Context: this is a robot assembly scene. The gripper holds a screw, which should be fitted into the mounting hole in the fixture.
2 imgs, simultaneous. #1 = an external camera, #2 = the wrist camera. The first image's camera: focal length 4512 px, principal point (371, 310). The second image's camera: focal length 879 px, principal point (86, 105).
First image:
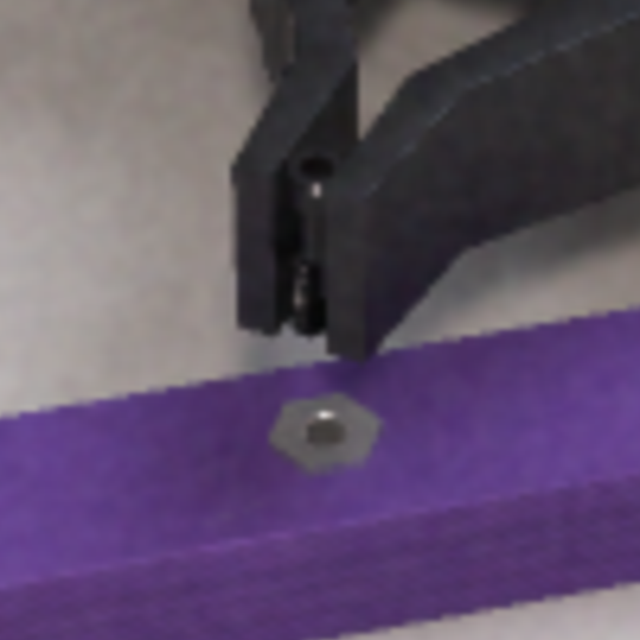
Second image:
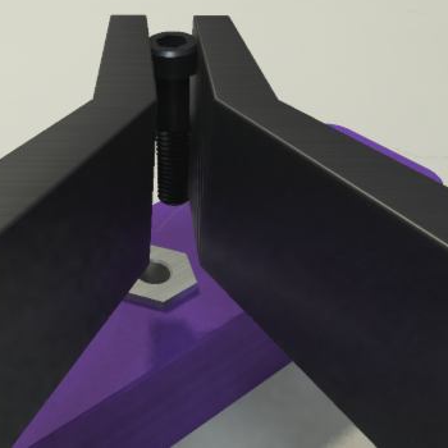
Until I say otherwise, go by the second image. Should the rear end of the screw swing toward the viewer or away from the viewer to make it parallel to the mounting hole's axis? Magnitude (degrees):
1° toward
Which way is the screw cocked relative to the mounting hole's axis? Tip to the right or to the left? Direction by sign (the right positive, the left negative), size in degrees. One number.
+4
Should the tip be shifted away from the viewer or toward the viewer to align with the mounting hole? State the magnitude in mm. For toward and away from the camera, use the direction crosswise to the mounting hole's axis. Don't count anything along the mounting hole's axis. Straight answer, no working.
0.8 mm away
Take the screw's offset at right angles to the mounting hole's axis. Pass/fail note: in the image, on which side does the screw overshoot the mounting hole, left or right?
Right
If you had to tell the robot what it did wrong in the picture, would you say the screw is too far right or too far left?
I'd say it's too far right.
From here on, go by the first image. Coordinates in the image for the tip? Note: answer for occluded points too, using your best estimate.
(309, 324)
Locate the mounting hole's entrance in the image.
(325, 430)
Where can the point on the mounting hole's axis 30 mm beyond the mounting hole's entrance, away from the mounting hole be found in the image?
(320, 190)
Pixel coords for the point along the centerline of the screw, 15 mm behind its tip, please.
(315, 208)
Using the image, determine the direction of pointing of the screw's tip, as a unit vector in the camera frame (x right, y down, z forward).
[-0.04, 0.72, 0.69]
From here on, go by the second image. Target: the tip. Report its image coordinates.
(174, 197)
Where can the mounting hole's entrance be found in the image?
(153, 271)
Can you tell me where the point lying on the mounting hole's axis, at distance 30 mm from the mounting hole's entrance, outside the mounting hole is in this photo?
(165, 57)
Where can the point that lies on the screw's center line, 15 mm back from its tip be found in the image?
(172, 83)
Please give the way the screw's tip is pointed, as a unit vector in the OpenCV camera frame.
[0.06, 0.88, 0.47]
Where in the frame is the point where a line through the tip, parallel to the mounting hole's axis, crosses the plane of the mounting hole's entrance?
(169, 276)
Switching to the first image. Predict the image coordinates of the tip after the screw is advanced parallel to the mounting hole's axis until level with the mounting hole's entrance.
(312, 419)
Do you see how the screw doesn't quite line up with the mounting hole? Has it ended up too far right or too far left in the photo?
It's ended up too far left.
